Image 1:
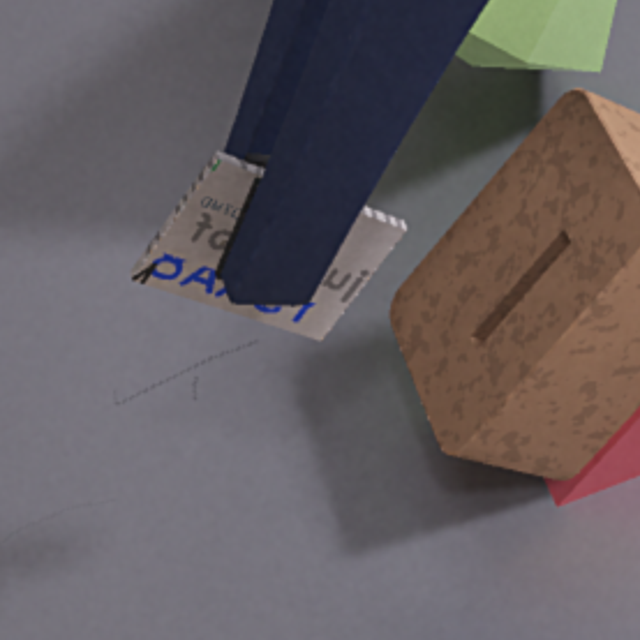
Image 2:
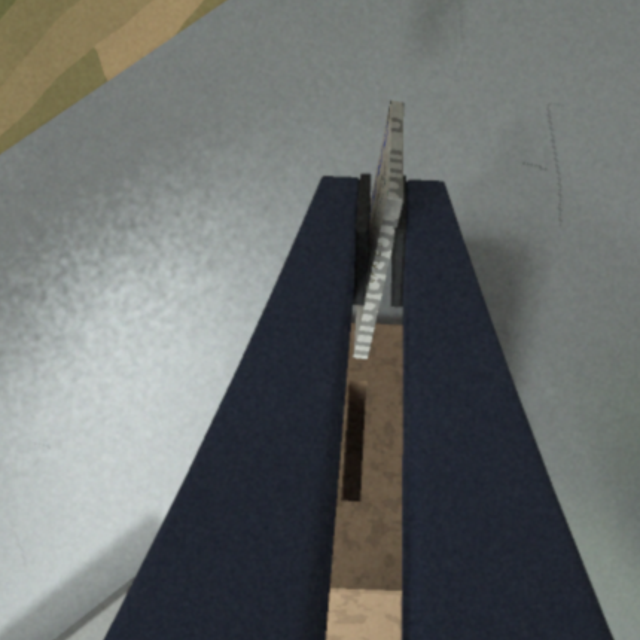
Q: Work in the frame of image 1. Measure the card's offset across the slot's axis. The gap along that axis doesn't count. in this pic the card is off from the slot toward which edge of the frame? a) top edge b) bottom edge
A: b
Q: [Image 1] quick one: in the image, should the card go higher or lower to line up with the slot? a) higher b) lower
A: a
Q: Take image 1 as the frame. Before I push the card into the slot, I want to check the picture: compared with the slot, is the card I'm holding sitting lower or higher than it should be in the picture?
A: lower
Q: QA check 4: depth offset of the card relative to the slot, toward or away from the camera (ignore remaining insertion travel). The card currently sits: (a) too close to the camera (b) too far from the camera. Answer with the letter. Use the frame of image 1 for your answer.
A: b
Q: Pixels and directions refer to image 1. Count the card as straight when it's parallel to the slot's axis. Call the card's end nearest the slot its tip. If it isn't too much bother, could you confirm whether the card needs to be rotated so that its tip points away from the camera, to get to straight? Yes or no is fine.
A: Yes
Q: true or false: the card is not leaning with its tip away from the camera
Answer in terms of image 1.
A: true
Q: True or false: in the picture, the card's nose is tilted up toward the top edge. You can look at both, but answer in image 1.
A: False
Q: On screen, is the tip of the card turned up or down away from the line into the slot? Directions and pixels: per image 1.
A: down
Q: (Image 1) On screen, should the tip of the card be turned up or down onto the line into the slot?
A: up
